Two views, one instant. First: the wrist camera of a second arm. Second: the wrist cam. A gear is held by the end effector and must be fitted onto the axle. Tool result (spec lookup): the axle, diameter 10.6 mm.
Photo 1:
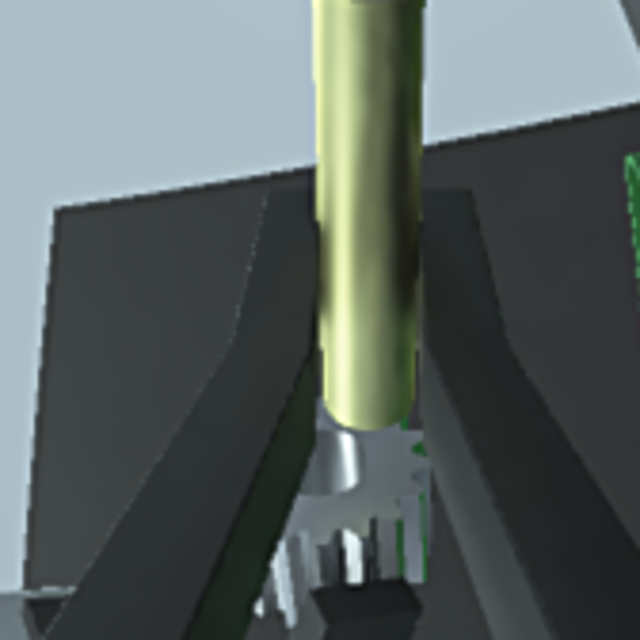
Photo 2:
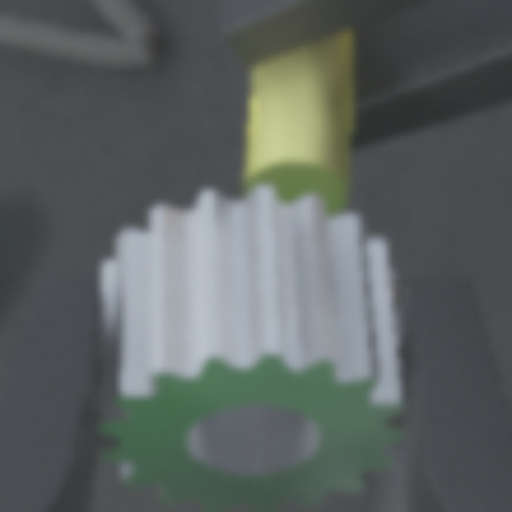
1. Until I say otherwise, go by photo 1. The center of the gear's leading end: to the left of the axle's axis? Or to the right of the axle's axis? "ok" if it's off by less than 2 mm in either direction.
Left
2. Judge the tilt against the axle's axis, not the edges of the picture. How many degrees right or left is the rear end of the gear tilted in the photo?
2.7° right.
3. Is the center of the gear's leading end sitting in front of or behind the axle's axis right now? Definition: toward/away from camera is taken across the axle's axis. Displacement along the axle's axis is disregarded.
Behind
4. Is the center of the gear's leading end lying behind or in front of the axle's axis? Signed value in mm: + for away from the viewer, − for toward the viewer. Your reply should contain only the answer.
1.7
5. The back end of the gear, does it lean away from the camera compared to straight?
No
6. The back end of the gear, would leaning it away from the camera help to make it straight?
Yes
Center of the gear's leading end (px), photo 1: [319, 462]
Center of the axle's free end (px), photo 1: [369, 395]
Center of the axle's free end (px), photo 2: [295, 194]
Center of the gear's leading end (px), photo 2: [247, 279]
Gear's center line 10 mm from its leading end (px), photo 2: [251, 366]
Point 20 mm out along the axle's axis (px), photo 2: [284, 353]
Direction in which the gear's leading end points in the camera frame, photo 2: [-0.01, -0.64, 0.77]
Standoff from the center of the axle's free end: 15.3 mm
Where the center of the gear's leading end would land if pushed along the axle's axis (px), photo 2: [258, 159]
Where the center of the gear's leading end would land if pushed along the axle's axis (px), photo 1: [316, 386]
